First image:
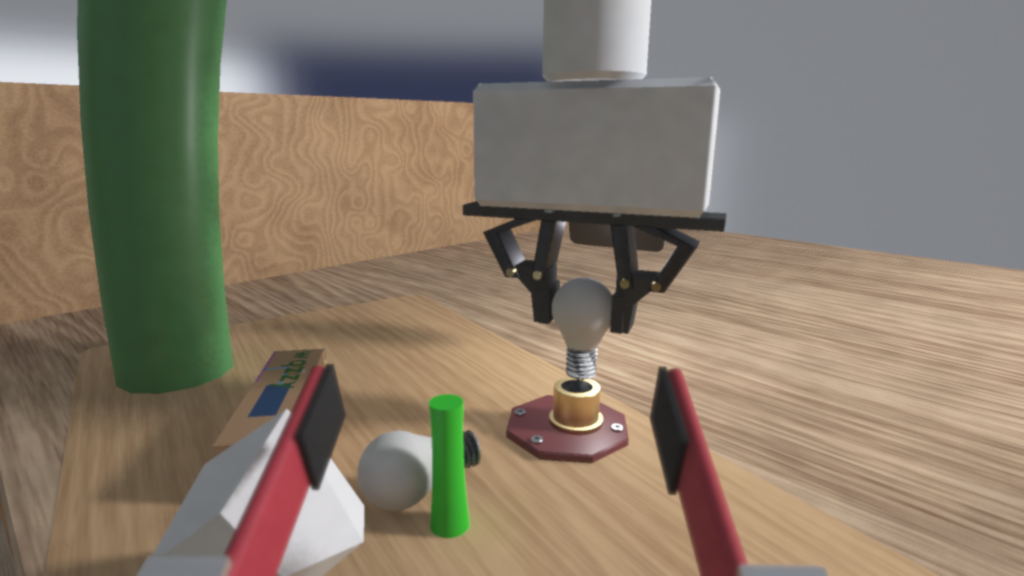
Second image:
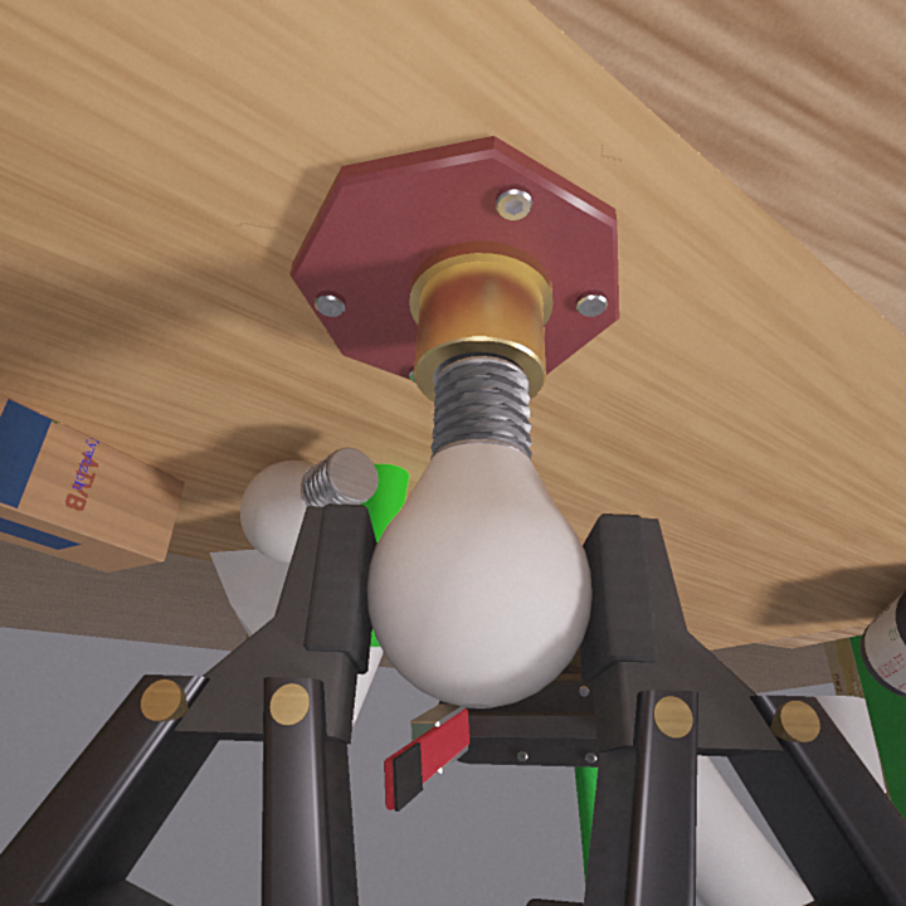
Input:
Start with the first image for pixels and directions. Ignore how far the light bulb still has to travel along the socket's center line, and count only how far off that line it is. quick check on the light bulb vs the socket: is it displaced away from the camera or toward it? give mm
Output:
away from the camera, 6 mm

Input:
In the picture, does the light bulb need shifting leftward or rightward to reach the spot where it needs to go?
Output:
It needs shifting leftward.
